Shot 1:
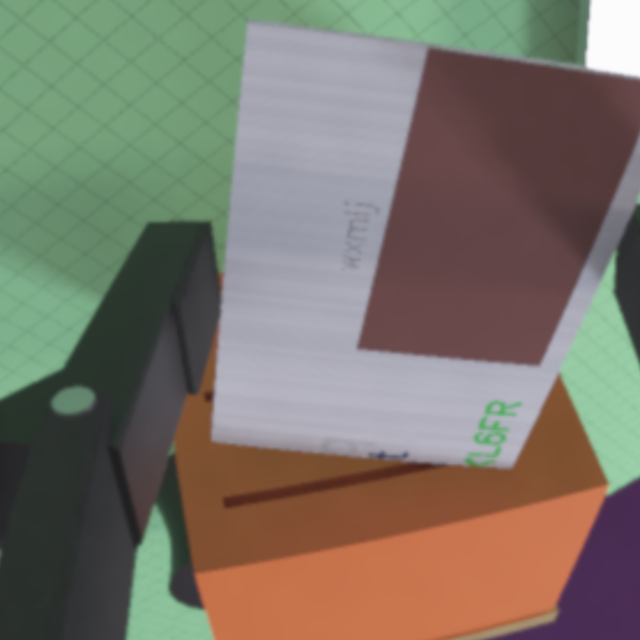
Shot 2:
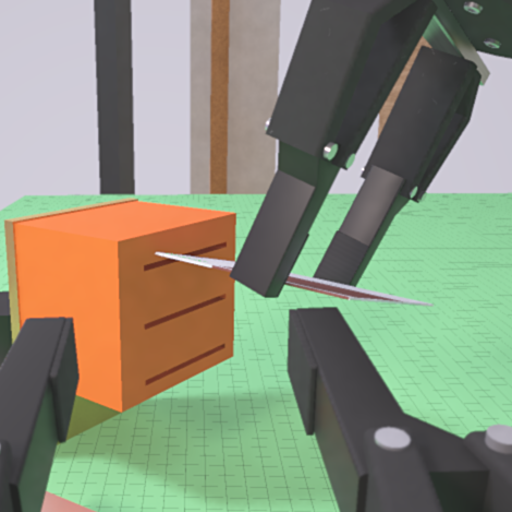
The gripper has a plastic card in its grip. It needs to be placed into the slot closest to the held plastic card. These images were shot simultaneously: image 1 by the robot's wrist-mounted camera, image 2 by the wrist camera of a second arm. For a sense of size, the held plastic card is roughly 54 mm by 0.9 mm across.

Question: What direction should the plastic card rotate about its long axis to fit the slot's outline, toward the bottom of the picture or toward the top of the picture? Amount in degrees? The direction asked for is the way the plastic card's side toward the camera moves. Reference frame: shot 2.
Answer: 14 degrees down
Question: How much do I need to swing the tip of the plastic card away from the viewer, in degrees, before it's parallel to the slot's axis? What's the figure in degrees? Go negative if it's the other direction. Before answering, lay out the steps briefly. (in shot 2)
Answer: If it were straight, the plastic card would be seen about 54° from end-on
It's seen about 47° from end-on
Its rear end leans 54 - 47 = 7° toward the viewer, so its tip points away from the viewer
=> -7
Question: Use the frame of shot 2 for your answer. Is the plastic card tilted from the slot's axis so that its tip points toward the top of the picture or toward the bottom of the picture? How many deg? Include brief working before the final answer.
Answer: Tip at [203, 258]
50 mm back along its center line: [302, 281]
If it were straight, that would be at [313, 278]
The difference has a component of 4.9 px toward the bottom of the picture
At about 2.78 px/mm, that's 4.9 / 2.78 = 1.8 mm
Its rear end leans asin(1.8 / 50) = 2° that way, so its tip points toward the top of the picture
=> 2 degrees up
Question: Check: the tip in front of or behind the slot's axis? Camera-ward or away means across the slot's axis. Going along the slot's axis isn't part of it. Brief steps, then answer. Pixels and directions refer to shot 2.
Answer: Shot 2: tip at [203, 258], slot at [188, 255]
Shot 1: tip at [363, 455], slot at [373, 475]
Let g be the gap along the axis, d the offset away from shot 2's camera, and s the offset downward in shot 2
s ≈ 0.3 mm
In shot 2 it looks 6.3 mm out along the axis: 0.8 g + 0.6 d = 6.3
In shot 1 it looks -1.9 mm across the axis (right is positive): -1.0 d - 0.01 s = -1.9
Solving: g = 6.5 mm, d = 1.9 mm
=> behind
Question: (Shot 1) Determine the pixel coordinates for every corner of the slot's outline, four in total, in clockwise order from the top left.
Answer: [222, 497], [514, 439], [518, 449], [224, 508]
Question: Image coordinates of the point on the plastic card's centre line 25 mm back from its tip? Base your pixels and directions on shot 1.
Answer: [388, 370]
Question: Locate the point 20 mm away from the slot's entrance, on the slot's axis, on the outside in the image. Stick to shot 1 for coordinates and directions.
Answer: [377, 415]
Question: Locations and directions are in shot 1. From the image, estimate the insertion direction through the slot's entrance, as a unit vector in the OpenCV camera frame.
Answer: [-0.03, 0.74, 0.67]
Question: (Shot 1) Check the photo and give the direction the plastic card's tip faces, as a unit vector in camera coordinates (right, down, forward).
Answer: [-0.16, 0.75, 0.64]
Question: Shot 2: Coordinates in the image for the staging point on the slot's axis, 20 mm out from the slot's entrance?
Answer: [227, 262]
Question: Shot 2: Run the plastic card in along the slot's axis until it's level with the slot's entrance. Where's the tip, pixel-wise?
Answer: [190, 256]
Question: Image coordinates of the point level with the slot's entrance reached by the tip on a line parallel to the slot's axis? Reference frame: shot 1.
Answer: [363, 473]
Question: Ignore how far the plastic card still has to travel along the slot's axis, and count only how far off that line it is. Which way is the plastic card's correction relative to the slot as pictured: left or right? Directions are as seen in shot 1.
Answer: Right
